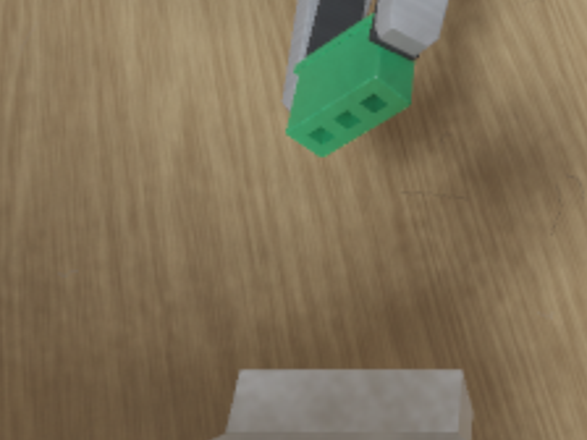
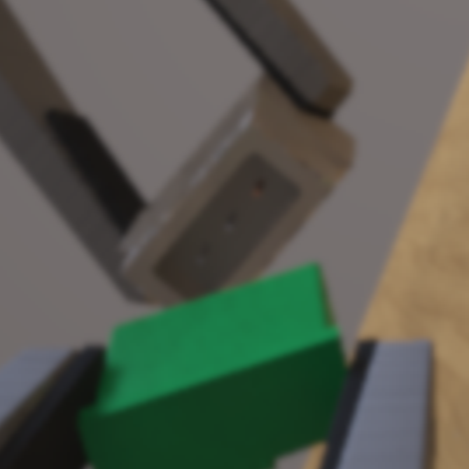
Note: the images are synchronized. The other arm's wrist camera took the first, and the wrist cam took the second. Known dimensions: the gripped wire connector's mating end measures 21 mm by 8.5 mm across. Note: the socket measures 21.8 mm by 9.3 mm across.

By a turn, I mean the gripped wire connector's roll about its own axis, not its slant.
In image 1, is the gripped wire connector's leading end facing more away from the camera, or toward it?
toward
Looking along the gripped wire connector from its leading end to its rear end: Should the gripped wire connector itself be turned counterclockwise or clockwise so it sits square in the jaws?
counterclockwise
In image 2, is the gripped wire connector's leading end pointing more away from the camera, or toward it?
away
